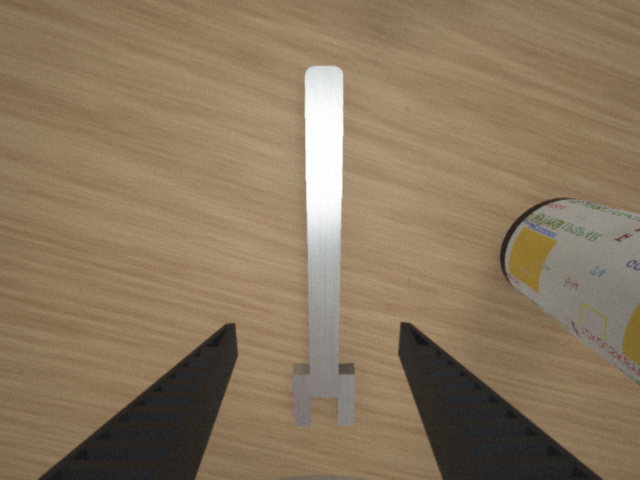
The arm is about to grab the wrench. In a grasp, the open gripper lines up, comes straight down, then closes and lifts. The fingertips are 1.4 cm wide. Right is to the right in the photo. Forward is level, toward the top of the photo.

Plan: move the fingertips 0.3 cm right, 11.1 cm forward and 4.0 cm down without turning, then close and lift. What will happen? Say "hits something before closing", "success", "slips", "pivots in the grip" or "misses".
misses
